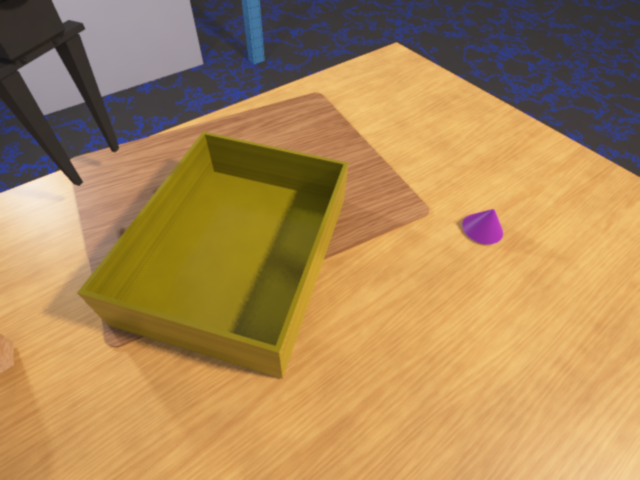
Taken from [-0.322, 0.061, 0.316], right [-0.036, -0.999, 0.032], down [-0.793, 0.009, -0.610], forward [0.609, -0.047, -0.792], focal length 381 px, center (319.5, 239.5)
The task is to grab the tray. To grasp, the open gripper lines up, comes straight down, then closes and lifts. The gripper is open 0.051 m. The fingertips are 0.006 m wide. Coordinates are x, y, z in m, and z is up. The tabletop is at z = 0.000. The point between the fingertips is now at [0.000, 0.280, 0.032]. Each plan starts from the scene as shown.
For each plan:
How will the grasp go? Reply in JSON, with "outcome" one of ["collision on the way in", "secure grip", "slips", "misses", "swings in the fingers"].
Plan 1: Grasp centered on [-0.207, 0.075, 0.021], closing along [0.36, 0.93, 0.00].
{"outcome": "secure grip"}
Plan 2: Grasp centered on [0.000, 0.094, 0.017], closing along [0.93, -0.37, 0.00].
{"outcome": "secure grip"}
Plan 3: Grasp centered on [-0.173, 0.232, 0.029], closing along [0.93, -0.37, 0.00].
{"outcome": "collision on the way in"}
